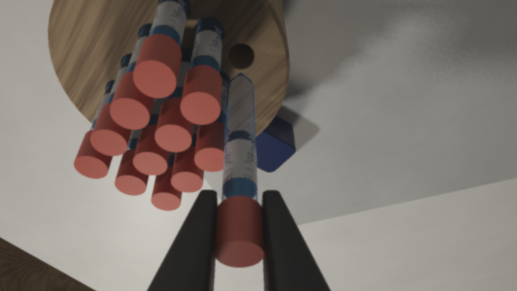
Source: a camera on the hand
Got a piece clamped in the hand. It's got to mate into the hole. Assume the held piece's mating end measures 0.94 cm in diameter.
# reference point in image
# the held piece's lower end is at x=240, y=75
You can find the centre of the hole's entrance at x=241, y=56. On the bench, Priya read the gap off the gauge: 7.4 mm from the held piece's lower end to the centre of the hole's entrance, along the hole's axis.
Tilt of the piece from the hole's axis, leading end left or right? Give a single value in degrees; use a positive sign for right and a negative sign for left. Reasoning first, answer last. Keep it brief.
Leading end at x=240, y=75
50 mm back along its center line: x=239, y=170
If it were straight, that would be at x=239, y=176
The difference has a component of 0.2 px right
At about 3.57 px/mm, that's 0.2 / 3.57 = 0.1 mm
Its tail end leans asin(0.1 / 50) = 0° that way
Answer: 0

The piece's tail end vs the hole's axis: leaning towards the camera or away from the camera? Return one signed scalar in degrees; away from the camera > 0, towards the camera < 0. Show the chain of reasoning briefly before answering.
Leading end at x=240, y=75
50 mm back along its center line: x=239, y=170
If it were straight, that would be at x=239, y=176
The difference has a component of 6.5 px towards the camera
At about 2.41 px/mm, that's 6.5 / 2.41 = 2.7 mm
Its tail end leans asin(2.7 / 50) = 3° that way, so its leading end points away from the camera
Answer: -3

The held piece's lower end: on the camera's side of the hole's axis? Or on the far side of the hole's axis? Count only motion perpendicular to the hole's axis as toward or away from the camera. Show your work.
Leading end at x=240, y=75, hole at x=241, y=56
Gap along the axis ≈ 7.4 mm
Pushed straight in, it lands at x=240, y=64
Its miss has a component of 7.8 px away from the camera
Scale that way ≈ 2.44 px/mm
Offset = 7.8 / 2.44 = 3.2 mm
Answer: far side
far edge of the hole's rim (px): x=240, y=68
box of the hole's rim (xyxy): [227, 43, 254, 68]
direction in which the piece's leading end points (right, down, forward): [0.02, -0.75, 0.66]
